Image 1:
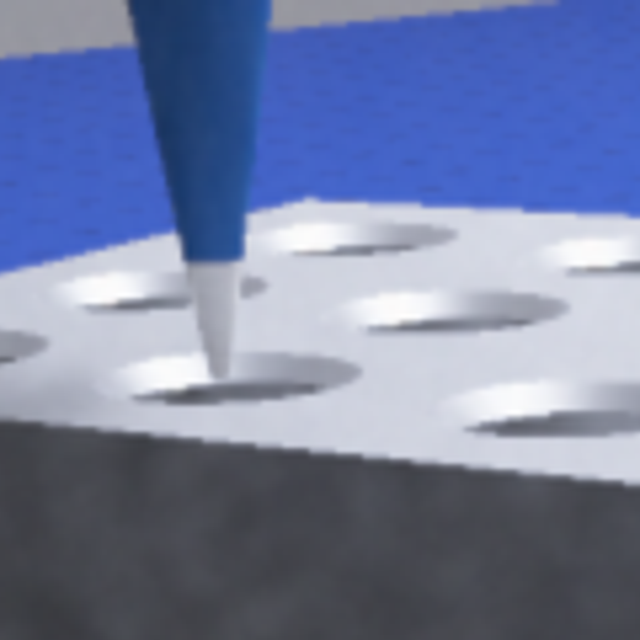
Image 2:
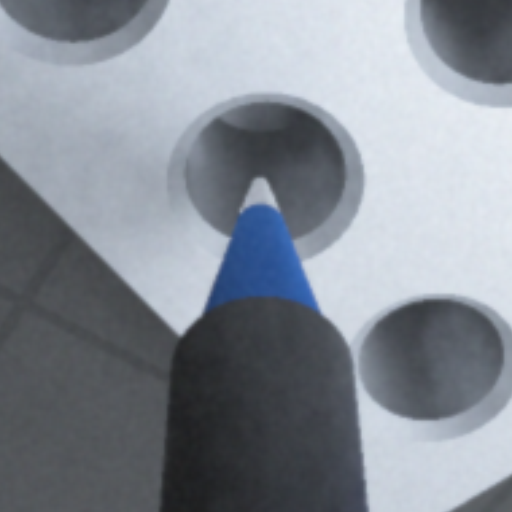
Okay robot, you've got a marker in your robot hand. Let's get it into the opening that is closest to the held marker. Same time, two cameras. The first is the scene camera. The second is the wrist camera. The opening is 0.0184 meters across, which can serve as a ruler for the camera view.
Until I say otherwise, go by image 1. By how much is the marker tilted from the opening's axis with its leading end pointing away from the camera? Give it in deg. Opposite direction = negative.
0

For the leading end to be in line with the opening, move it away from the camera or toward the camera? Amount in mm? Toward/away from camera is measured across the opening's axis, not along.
Away, 0.2 mm

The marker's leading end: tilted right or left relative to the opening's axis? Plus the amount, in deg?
0 degrees
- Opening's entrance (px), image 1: [227, 377]
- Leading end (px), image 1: [219, 376]
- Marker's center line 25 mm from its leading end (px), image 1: [203, 55]
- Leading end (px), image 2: [259, 184]
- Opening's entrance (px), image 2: [265, 183]
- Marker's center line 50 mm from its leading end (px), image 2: [263, 461]
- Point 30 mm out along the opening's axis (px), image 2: [270, 327]
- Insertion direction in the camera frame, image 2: [0.00, -0.59, 0.81]
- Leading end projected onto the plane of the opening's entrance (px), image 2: [259, 183]
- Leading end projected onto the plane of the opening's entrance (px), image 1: [219, 378]

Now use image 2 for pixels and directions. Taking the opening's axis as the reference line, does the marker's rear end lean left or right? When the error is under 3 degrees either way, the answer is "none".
none
